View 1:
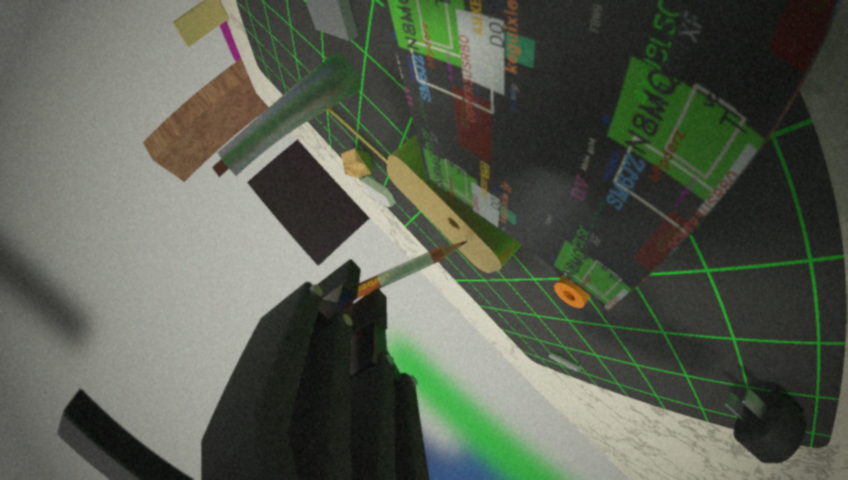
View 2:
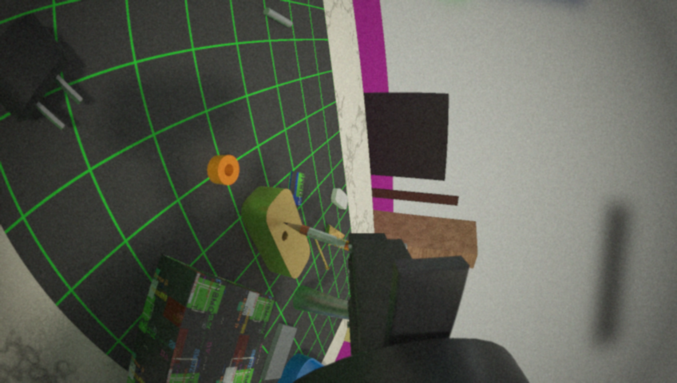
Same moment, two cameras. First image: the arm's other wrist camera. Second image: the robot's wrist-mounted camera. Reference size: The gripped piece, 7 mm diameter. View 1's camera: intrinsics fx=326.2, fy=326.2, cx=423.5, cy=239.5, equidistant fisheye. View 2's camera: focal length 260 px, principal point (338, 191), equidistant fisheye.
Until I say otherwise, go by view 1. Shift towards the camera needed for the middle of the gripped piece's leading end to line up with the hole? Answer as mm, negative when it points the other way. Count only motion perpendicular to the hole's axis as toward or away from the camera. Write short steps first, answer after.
View 1: leading end at (466, 241), hole at (453, 223)
View 2: leading end at (283, 222), hole at (285, 236)
Let g be the gap along the axis, d the offset away from view 1's camera, and s the offset downward in view 1
s ≈ 11.3 mm
In view 1 it looks 1.4 mm out along the axis: 0.94 g + 0.34 d - 0.01 s = 1.4
In view 2 it looks -9.8 mm across the axis (down is positive): -0.8 d - 0.61 s = -9.8
Solving: g = 0.3 mm, d = 3.6 mm
So: 3.6
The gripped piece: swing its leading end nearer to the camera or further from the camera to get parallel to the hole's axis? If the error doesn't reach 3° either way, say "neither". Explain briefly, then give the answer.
If it were straight, the gripped piece would be seen about 71° from end-on
It's seen about 75° from end-on
Its rear end leans 75 - 71 = 4° further from the camera, so its leading end points nearer to the camera
So: further
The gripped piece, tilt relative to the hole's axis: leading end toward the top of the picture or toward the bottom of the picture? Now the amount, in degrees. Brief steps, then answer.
Leading end at (466, 241)
50 mm back along its center line: (378, 281)
If it were straight, that would be at (398, 310)
The difference has a component of 34.7 px toward the top of the picture
At about 2.03 px/mm, that's 34.7 / 2.03 = 17.1 mm
Its rear end leans asin(17.1 / 50) = 20° that way, so its leading end points toward the bottom of the picture
So: down, 20°
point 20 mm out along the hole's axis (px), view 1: (426, 250)
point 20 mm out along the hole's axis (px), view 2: (307, 240)
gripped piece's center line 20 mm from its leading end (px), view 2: (307, 231)
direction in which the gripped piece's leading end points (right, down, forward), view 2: [-0.94, -0.31, 0.10]
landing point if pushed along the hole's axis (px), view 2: (283, 222)
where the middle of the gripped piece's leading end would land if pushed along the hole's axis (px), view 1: (467, 241)
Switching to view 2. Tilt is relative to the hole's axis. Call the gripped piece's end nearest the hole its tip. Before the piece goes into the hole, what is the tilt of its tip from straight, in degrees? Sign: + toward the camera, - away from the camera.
+18°
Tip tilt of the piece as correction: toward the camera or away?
As correction, the tip should be tilted 18° away from the camera.
